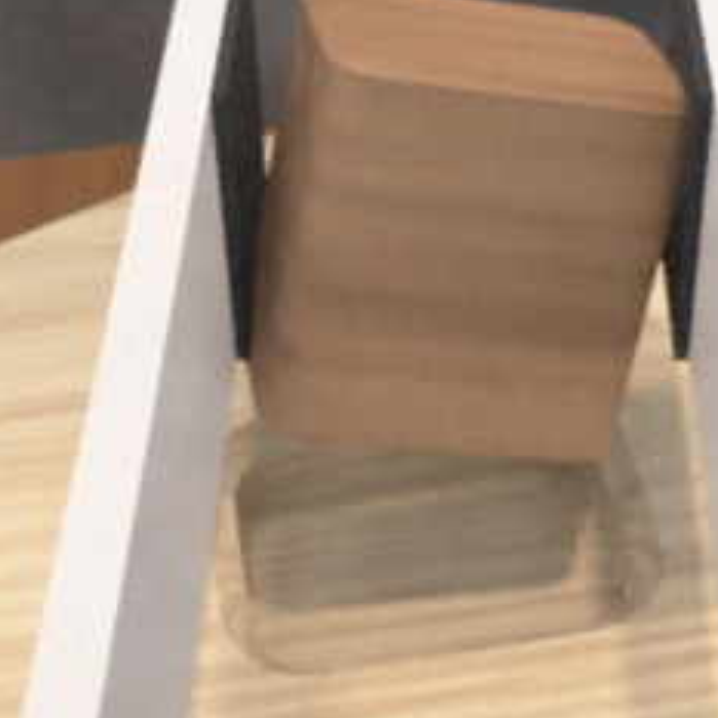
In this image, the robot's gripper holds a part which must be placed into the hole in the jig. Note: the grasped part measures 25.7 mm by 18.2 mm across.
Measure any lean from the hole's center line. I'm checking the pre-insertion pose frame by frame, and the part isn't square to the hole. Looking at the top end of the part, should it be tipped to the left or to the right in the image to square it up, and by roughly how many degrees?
To the left, about 12°
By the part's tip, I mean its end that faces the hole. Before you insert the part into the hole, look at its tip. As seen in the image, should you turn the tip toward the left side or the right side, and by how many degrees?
The right side, 12 degrees
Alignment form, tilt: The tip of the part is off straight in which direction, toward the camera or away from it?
The tip is off straight by 18° toward the camera.
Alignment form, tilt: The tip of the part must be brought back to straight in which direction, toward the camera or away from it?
The tip must be brought back 18° away from the camera.
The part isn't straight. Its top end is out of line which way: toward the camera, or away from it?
away
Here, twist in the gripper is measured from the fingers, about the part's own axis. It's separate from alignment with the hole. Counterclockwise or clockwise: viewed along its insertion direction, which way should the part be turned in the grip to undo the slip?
It should be turned clockwise in the grip.
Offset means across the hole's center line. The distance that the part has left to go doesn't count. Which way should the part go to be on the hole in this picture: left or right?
right
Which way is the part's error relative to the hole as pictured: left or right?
Left
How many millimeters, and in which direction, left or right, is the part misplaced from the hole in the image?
0.7 mm, left
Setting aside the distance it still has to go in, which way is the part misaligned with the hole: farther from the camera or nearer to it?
Farther
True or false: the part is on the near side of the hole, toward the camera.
False
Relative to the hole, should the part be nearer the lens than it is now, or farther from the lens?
Nearer
